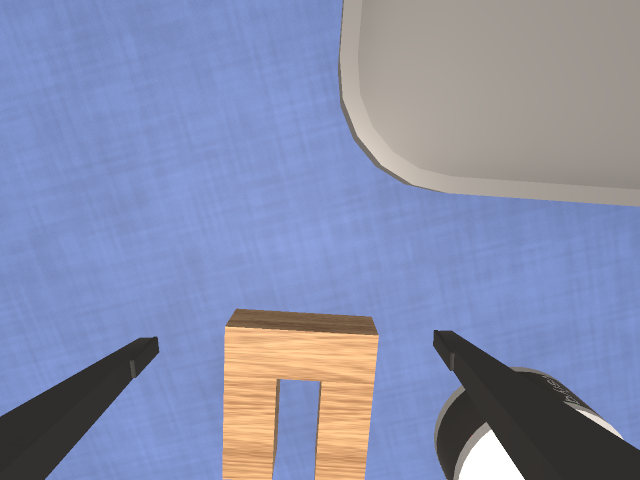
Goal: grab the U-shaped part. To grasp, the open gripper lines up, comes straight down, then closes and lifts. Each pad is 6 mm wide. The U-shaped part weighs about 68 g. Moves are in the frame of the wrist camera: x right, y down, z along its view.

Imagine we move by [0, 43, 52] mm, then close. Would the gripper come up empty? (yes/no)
no
